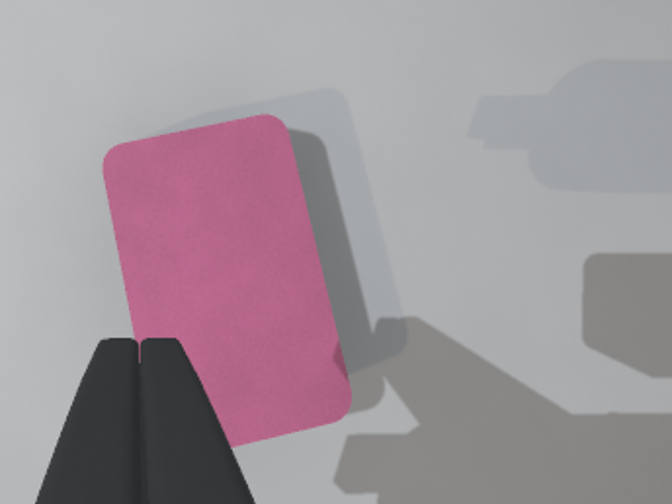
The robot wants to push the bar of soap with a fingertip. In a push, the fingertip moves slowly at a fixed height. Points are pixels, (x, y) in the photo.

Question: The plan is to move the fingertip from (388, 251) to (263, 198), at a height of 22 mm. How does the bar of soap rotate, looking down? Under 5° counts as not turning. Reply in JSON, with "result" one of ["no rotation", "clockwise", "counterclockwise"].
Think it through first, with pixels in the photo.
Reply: In the photo, it goes mostly left.
The center of mass is at (217, 271). Projected to the push's height, it's at (221, 276).
The push's line passes above the center of mass.
Pushing left, above the center of mass, turns it counterclockwise.
Answer: {"result": "counterclockwise"}
